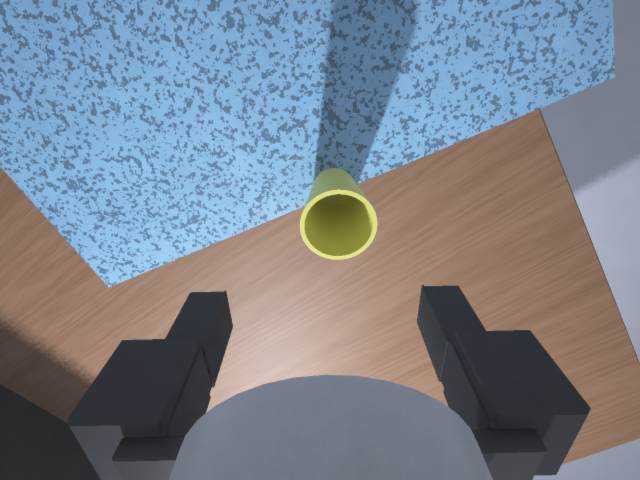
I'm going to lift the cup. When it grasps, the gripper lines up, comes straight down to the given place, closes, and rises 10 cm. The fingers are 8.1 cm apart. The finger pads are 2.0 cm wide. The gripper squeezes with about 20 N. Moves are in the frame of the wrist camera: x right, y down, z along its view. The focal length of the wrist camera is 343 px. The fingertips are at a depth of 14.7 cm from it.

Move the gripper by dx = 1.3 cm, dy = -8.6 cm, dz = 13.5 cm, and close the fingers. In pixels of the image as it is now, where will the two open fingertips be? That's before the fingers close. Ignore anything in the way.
(288, 171) and (387, 168)

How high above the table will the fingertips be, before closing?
5.3 cm

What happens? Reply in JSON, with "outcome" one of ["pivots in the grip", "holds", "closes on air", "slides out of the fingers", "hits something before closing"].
{"outcome": "slides out of the fingers"}
